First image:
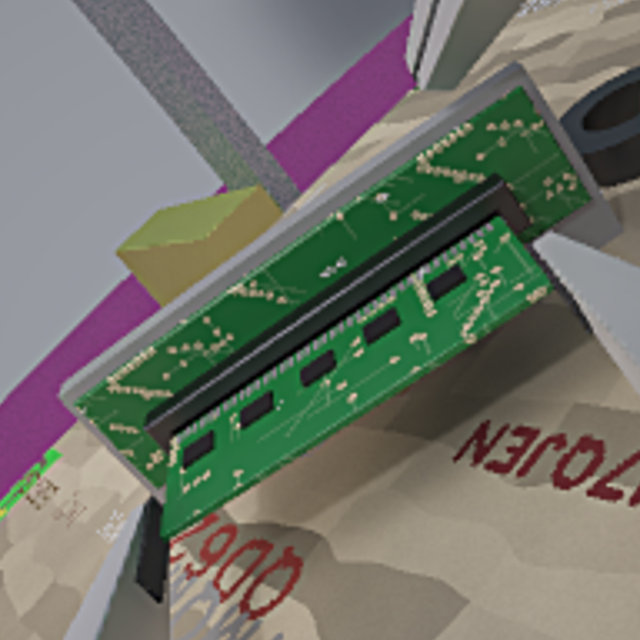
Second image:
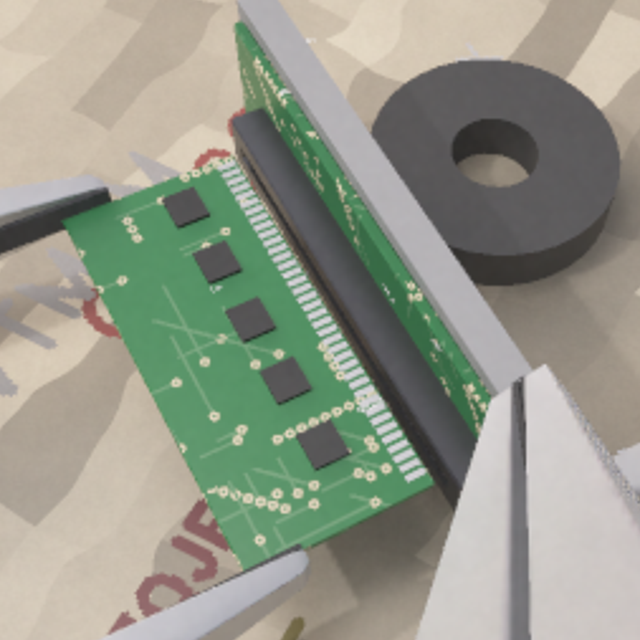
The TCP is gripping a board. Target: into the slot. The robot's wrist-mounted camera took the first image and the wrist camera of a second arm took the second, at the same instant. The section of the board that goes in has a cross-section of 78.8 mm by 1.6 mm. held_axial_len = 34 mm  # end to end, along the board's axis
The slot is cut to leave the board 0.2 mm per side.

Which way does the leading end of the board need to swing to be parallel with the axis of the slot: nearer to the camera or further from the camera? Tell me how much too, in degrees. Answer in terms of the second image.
further, 0.1°

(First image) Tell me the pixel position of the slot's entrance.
(331, 329)

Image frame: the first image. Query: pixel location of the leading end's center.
(331, 333)

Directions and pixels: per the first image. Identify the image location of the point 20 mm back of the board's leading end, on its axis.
(340, 380)

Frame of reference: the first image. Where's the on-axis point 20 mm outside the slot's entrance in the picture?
(340, 375)

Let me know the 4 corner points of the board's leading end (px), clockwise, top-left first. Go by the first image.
(179, 433), (491, 220), (495, 227), (184, 438)

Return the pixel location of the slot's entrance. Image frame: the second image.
(336, 305)

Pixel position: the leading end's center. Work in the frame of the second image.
(326, 309)

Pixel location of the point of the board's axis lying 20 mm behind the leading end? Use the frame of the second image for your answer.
(224, 353)

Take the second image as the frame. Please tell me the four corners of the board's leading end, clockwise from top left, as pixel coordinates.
(236, 161), (430, 474), (429, 478), (237, 166)

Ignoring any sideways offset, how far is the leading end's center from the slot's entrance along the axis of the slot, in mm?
2 mm

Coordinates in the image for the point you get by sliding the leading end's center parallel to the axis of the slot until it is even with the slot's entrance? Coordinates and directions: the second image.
(335, 305)

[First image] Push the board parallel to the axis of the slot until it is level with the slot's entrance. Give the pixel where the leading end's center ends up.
(330, 329)
